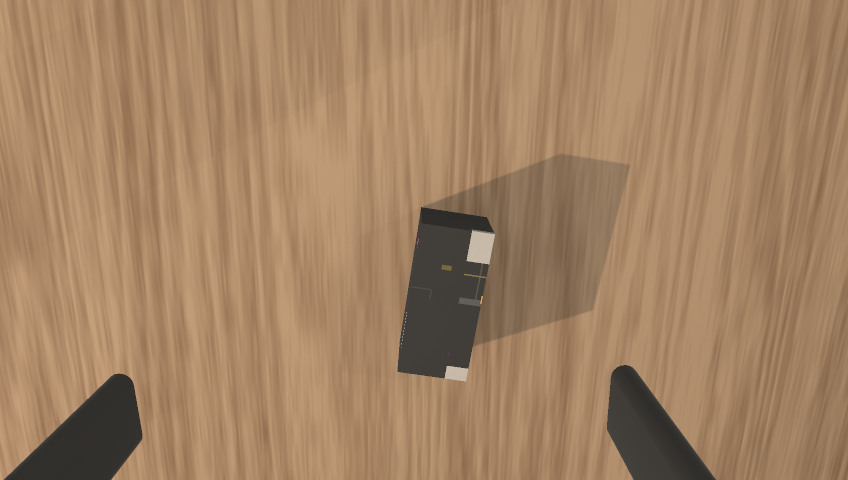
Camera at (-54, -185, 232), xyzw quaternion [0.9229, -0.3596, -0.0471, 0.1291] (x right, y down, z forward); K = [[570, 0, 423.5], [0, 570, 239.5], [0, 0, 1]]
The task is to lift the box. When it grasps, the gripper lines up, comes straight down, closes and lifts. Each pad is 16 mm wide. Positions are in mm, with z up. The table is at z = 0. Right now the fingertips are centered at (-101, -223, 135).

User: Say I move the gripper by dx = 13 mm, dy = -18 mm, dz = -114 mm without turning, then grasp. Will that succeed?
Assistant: Yes

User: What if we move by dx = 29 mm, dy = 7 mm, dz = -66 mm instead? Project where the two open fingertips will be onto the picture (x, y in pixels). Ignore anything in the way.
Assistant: (292, 206) and (600, 201)

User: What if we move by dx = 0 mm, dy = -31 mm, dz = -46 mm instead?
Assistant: (302, 387) and (622, 382)

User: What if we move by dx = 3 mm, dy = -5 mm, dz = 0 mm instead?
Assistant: (168, 414) and (635, 406)

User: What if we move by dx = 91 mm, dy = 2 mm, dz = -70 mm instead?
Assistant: (462, 72) and (783, 67)

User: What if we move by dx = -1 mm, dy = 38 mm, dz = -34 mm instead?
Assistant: (79, 224) and (461, 218)

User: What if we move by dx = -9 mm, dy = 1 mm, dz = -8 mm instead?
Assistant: (126, 409) and (557, 402)
